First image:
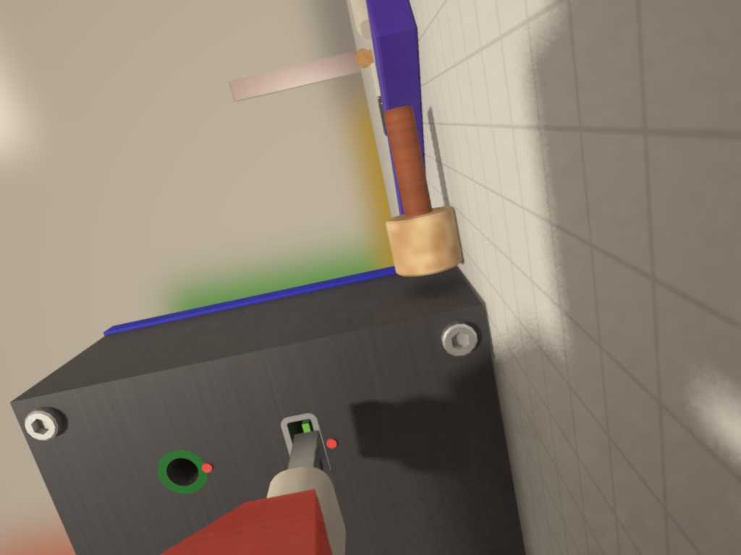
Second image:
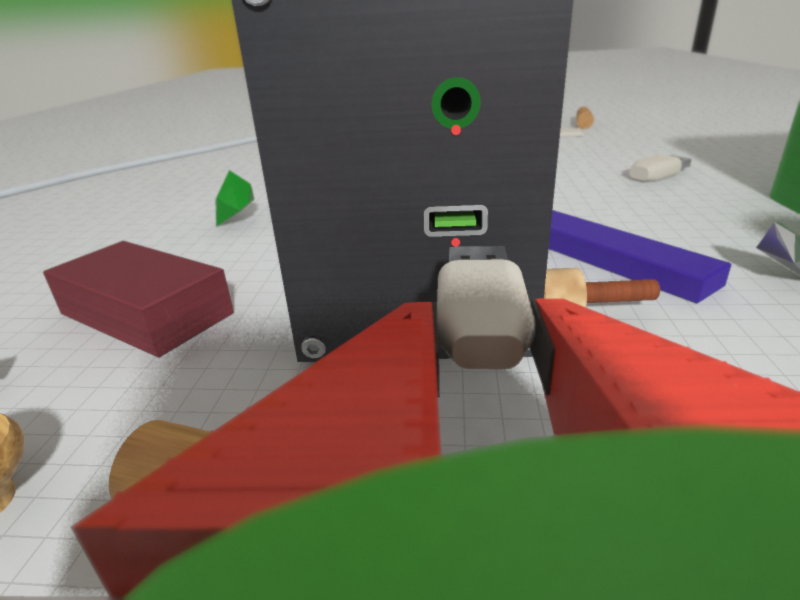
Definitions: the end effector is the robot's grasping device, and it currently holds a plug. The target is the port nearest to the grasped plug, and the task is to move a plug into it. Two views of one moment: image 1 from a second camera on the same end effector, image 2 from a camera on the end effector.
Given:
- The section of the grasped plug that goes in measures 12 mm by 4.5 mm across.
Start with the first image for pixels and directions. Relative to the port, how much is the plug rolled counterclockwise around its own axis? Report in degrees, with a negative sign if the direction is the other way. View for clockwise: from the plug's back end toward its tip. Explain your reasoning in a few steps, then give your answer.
Across its tip, its midline runs from [302, 462] to [327, 457]
Matched to the port, that would run from [302, 462] to [327, 457]
So it's rolled about 0°
Final answer: 0
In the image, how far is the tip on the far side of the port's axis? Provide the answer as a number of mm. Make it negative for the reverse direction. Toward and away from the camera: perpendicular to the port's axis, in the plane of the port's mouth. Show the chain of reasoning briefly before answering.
The first image: tip at [315, 459], port at [306, 447]
The second image: tip at [476, 255], port at [455, 221]
Let g be the gap along the axis, d the offset away from the first image's camera, and s the offset to the right in the first image
s ≈ 2.1 mm
In the first image it looks 1.7 mm out along the axis: 0.55 g + 0.83 d - 0.01 s = 1.7
In the second image it looks 8.2 mm out along the axis: 0.36 g - 0.52 d + 0.78 s = 8.2
Solving: g = 10.8 mm, d = -5.1 mm
Final answer: -5.1
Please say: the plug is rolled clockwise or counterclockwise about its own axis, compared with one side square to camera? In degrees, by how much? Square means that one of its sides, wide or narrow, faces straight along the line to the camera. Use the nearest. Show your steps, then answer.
Across its tip, its midline runs from [302, 462] to [327, 457]
Square to the camera, that would run from [302, 458] to [327, 461]
So it's rolled about 21° counterclockwise
Final answer: 21° counterclockwise
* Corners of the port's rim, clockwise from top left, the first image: [286, 422], [310, 418], [325, 471], [301, 476]
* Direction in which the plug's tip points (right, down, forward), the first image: [-0.02, -0.29, 0.96]
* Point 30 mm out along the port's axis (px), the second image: [466, 278]
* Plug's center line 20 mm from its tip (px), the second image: [481, 300]
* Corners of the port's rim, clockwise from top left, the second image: [428, 211], [482, 209], [482, 230], [429, 231]
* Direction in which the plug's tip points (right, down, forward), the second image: [0.08, -0.50, 0.86]
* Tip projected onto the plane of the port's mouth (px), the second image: [471, 236]
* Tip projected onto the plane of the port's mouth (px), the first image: [320, 427]
